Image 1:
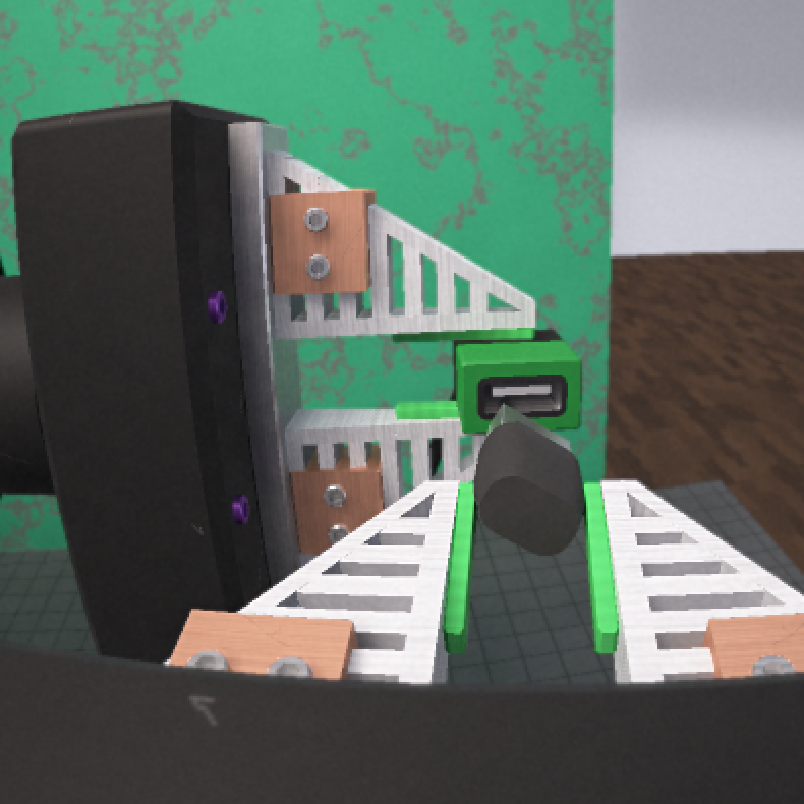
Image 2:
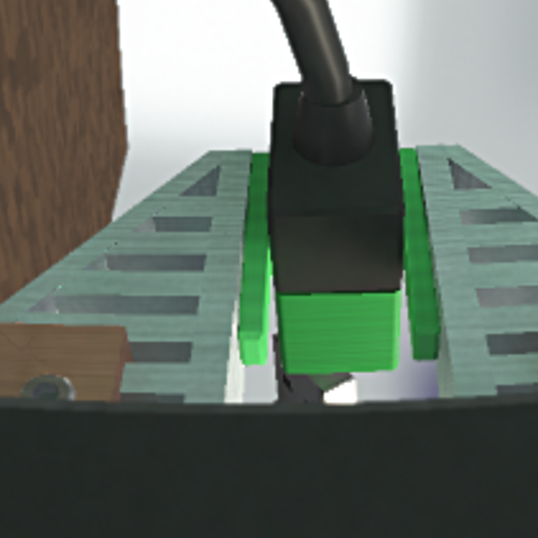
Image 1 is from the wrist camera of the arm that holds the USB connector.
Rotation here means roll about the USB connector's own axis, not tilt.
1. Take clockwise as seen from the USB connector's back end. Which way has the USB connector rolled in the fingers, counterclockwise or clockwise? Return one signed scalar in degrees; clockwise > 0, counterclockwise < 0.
+31.4
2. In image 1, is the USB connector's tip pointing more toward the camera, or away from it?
away
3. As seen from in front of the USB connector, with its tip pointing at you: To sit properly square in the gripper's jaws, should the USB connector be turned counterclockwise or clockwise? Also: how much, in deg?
clockwise, 31.4 deg
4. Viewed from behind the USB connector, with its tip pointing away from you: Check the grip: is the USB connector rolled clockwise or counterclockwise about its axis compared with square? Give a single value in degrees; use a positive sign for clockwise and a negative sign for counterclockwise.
+31.4
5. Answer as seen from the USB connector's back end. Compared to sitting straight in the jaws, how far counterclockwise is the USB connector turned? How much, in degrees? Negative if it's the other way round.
-31.4
